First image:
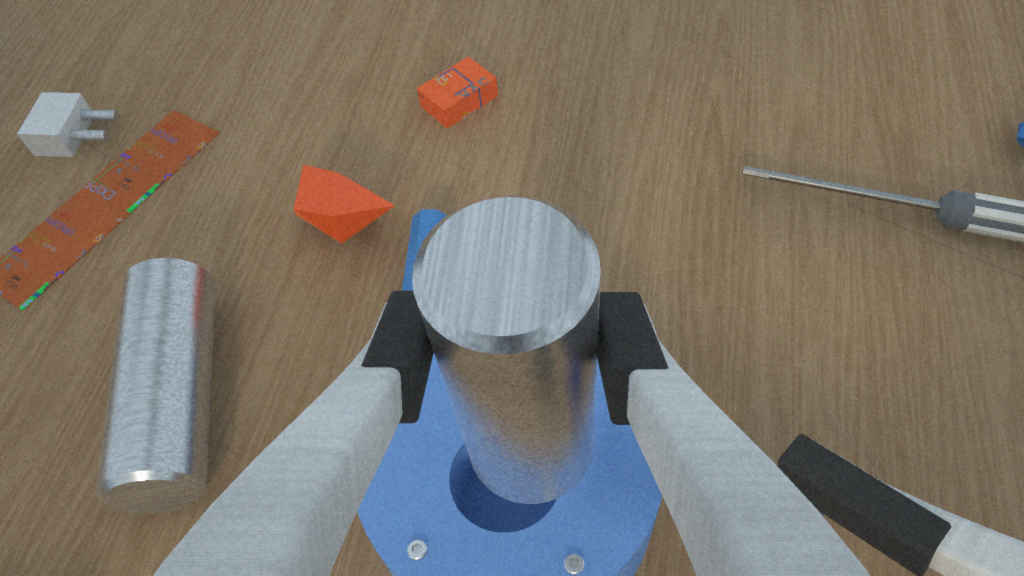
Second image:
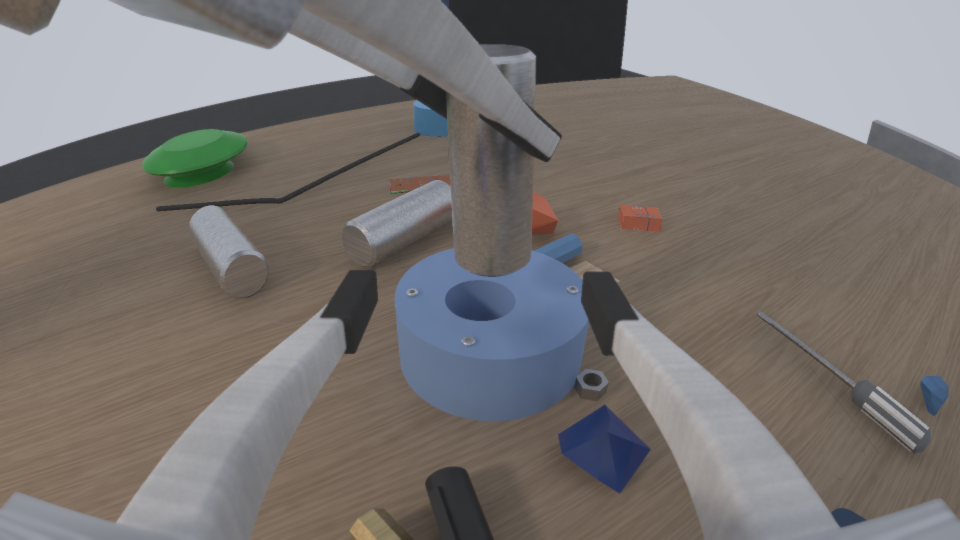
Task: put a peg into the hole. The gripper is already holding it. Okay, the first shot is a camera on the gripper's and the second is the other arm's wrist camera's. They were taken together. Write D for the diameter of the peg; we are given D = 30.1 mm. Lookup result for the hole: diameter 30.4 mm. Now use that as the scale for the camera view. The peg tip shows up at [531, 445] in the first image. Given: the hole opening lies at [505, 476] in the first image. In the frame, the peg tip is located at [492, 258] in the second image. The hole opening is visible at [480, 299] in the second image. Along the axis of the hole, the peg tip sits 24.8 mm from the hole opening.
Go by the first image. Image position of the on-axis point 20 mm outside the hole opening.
[500, 447]
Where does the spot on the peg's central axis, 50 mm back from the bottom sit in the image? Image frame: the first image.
[517, 351]
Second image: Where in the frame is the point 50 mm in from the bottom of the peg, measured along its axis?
[491, 136]
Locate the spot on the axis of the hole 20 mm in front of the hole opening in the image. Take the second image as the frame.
[481, 259]
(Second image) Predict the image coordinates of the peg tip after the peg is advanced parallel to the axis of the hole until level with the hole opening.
[490, 309]
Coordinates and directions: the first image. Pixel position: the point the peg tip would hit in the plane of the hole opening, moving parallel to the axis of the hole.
[534, 482]
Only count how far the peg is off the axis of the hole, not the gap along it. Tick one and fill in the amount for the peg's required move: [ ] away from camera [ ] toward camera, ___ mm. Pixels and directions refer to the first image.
Away from camera, 3 mm
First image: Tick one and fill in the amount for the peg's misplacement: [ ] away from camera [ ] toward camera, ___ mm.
Toward camera, 3 mm
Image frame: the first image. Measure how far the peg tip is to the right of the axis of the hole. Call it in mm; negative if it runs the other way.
8
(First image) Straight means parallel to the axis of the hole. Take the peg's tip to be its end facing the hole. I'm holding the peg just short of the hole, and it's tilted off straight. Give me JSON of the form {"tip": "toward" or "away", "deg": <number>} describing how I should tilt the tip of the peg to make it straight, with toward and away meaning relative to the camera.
{"tip": "toward", "deg": 3}
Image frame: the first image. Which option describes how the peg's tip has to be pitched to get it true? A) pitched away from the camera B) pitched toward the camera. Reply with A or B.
B
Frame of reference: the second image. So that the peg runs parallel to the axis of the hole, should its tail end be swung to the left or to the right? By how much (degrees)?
right, 3°
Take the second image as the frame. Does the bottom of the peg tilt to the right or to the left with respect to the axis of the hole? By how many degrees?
right, 3°
